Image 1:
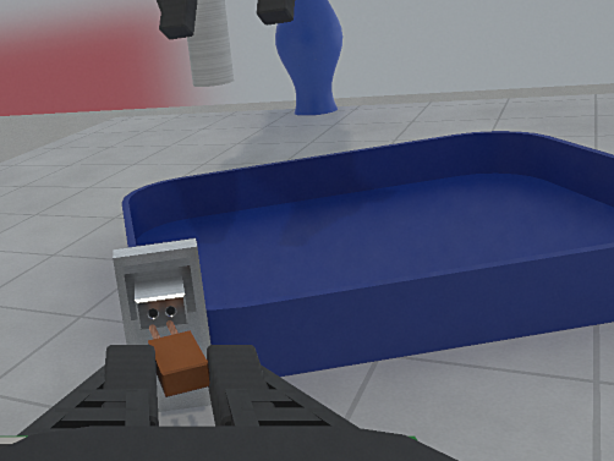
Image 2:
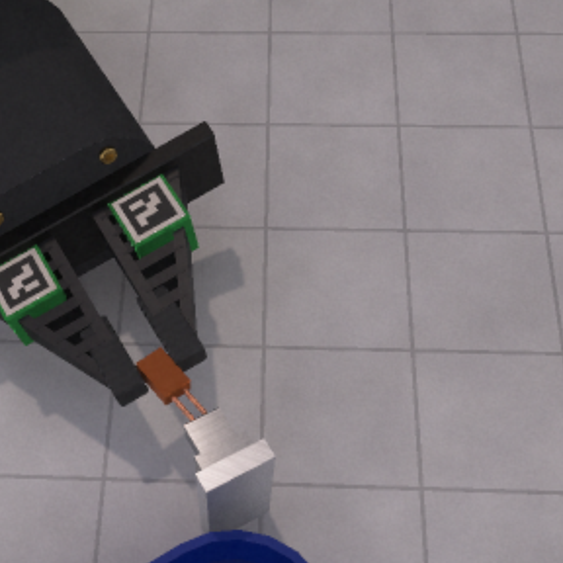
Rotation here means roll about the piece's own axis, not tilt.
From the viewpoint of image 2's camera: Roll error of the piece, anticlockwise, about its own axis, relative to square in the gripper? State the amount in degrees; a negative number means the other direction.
-10

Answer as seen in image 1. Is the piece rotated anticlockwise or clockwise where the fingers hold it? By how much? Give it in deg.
anticlockwise, 10 deg
